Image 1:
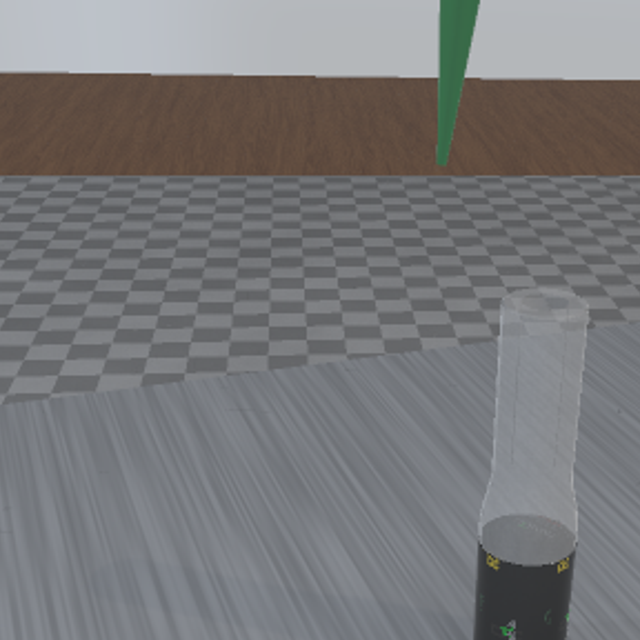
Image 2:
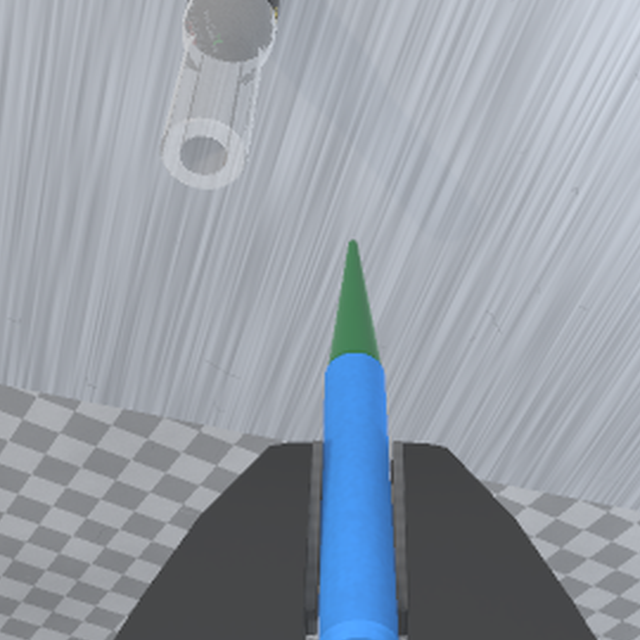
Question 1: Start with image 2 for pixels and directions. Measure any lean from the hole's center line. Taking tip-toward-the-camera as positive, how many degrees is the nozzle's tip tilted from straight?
-8.9 degrees
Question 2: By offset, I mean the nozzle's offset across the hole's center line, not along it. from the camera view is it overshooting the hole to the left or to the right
to the right
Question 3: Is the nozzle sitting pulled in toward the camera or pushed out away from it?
Pulled in toward the camera, 6 mm.
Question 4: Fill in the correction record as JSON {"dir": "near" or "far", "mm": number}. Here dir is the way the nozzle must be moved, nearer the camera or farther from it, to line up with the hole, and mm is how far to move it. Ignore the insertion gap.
{"dir": "far", "mm": 6}
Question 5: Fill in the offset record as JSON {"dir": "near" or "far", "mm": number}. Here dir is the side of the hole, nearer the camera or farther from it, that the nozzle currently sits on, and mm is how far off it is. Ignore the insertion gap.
{"dir": "near", "mm": 6}
